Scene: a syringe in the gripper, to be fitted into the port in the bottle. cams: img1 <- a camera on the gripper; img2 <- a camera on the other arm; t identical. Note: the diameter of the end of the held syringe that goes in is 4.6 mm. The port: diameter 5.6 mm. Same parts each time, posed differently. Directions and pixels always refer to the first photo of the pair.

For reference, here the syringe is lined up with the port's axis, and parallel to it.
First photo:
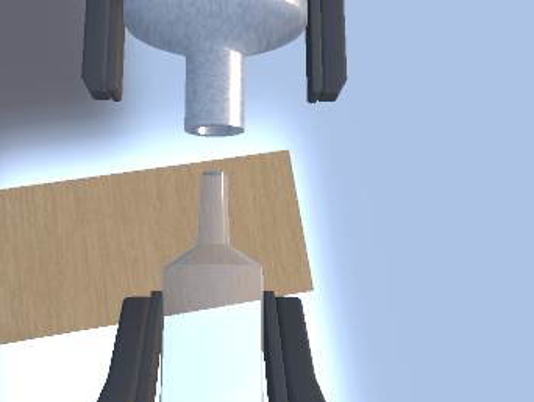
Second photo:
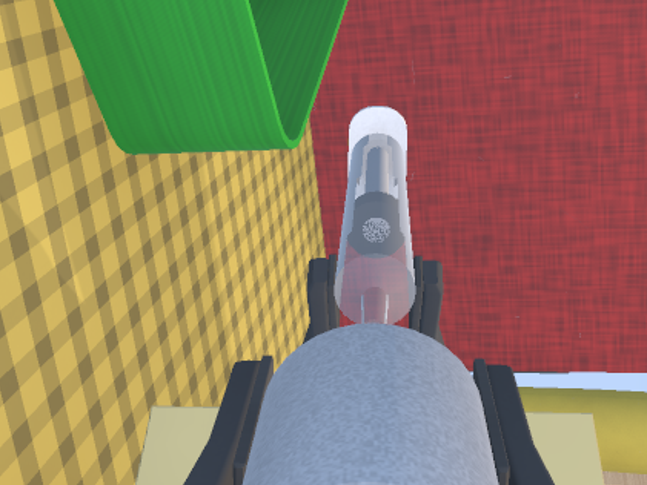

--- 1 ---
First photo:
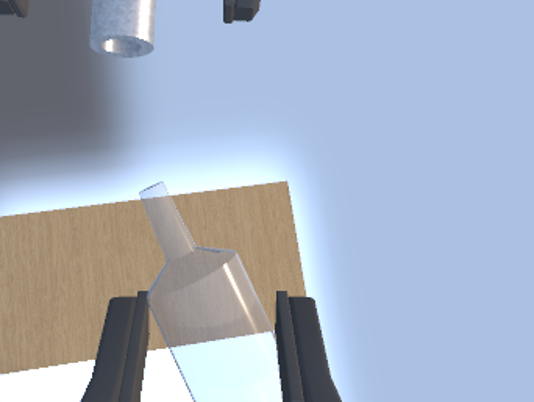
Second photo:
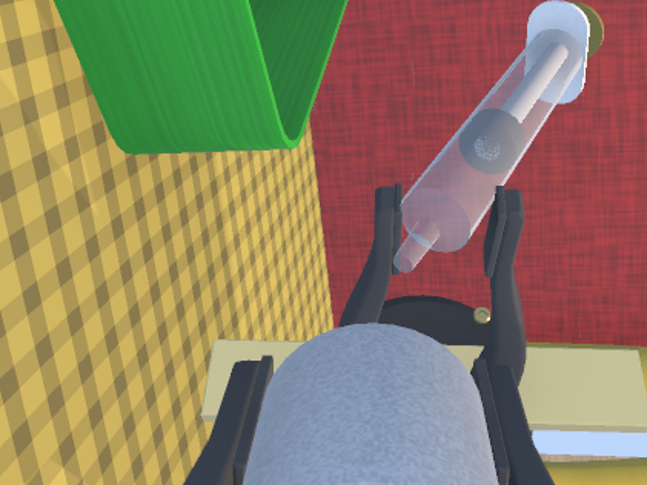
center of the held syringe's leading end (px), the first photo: [150, 187]

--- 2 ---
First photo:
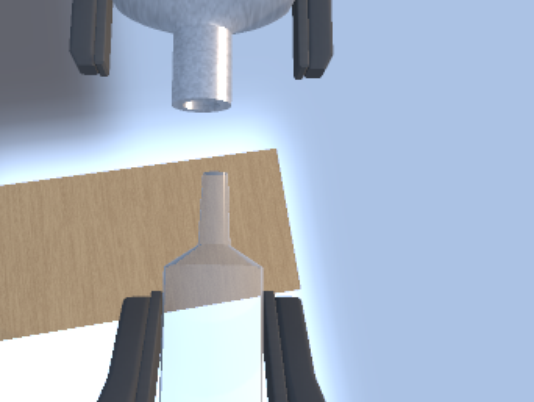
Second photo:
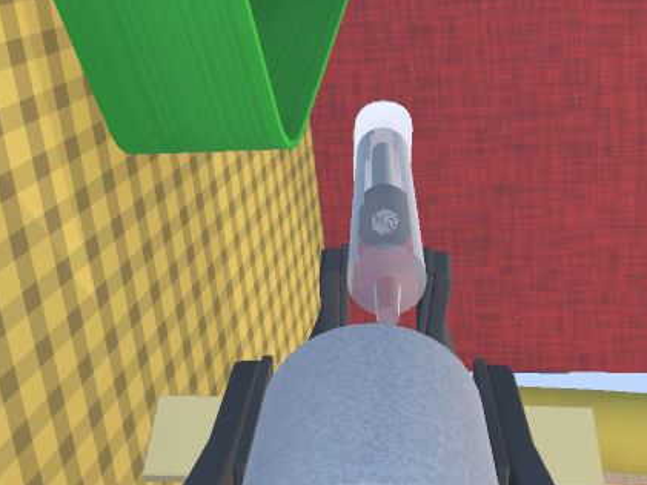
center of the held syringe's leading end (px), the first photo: [215, 173]

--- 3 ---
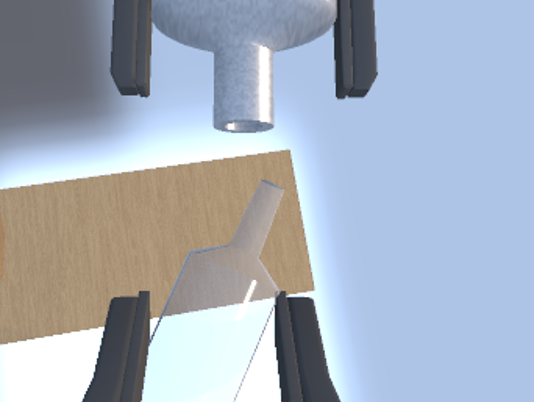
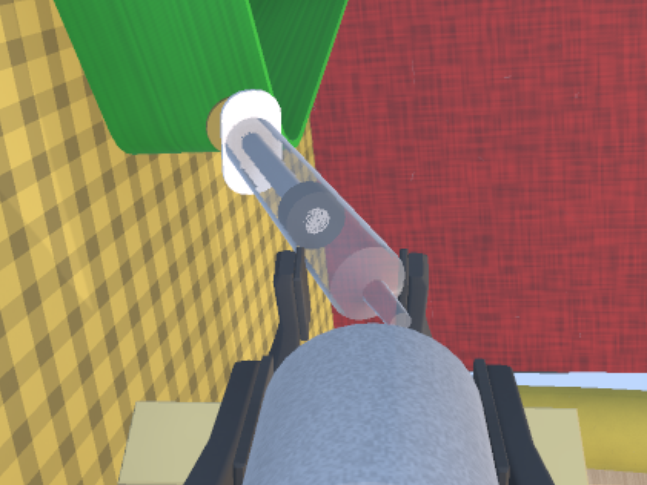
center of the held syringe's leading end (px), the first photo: [272, 184]
